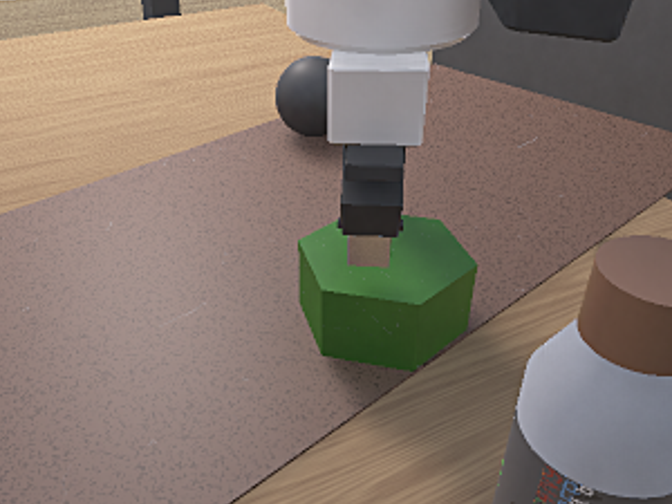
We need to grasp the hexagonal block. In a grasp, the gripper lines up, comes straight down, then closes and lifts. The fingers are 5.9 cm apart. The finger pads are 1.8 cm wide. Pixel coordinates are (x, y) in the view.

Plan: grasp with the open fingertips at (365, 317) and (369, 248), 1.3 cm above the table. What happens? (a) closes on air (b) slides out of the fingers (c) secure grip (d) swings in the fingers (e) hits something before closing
e
